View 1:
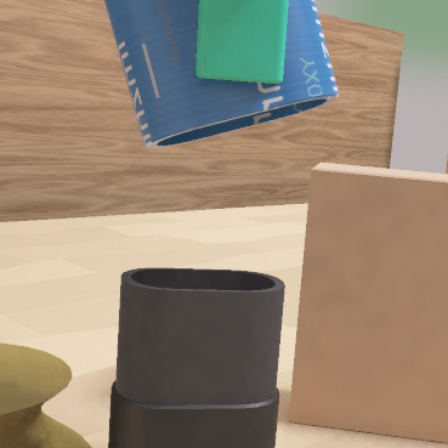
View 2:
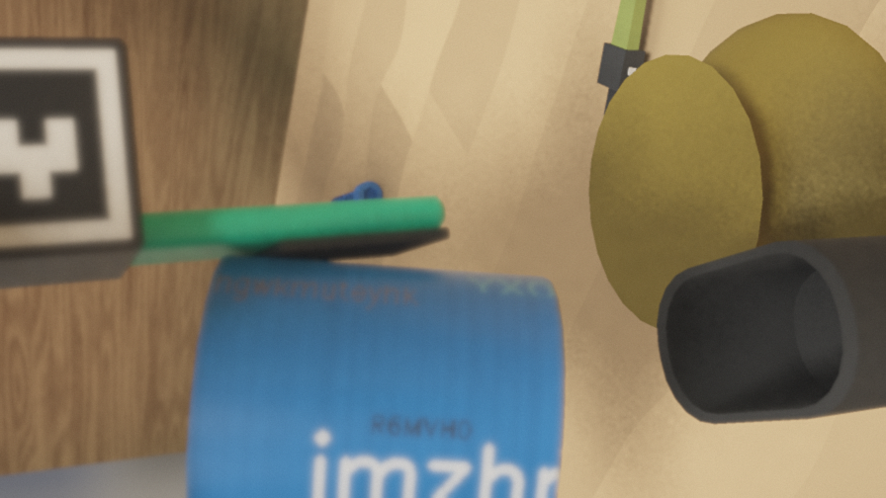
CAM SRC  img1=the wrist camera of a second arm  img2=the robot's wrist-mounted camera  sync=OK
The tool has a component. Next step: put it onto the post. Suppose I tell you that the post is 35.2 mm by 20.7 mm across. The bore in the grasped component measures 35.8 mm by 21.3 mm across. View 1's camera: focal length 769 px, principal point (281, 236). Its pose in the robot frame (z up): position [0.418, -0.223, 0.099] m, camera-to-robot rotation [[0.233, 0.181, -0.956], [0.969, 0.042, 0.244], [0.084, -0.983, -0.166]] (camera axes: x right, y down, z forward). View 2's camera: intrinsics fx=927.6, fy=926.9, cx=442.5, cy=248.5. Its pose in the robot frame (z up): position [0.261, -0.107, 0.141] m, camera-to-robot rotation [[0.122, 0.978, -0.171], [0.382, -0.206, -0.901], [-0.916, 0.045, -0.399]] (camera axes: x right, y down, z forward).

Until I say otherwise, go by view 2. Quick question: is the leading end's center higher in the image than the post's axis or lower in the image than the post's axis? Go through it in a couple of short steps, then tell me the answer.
Leading end at (523, 408), post at (743, 337)
Gap along the axis ≈ 34.2 mm
Pushed straight on, it lands at (779, 375)
Its miss has a component of 42.0 px toward the bottom of the picture
Scale that way ≈ 8.38 px/mm
Offset = 42.0 / 8.38 = 5.0 mm
Final answer: lower
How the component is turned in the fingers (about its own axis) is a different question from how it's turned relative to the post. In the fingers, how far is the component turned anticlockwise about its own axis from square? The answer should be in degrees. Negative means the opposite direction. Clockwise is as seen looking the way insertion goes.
+1
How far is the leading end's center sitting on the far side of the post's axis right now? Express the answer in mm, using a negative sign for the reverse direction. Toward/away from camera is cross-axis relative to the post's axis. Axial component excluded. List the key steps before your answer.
View 2: leading end at (523, 408), post at (743, 337)
View 1: leading end at (242, 122), post at (204, 279)
Let g be the gap along the axis, d the offset away from view 2's camera, and s the offset downward in view 2
s ≈ 5.0 mm
In view 2 it looks 22.5 mm out along the axis: 0.76 g + 0.65 d - 0.02 s = 22.5
In view 1 it looks 5.6 mm across the axis (right is positive): -0.99 d + 0.13 s = 5.6
Solving: g = 34.0 mm, d = -5.0 mm
Final answer: -5.0
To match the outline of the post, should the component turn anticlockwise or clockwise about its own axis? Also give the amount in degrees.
7 deg anticlockwise
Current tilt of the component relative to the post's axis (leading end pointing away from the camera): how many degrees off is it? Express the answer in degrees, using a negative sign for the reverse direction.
-18
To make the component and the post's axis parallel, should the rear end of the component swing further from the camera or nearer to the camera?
nearer
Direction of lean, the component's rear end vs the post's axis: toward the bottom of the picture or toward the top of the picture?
up
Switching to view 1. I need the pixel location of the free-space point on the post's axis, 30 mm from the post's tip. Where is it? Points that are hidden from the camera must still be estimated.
(213, 140)
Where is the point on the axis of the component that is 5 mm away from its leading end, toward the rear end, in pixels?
(236, 99)
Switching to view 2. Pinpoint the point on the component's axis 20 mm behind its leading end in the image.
(329, 396)
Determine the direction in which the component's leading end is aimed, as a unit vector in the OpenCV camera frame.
[1.00, 0.07, 0.07]
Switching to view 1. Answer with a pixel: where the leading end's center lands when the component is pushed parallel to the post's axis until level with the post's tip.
(230, 285)
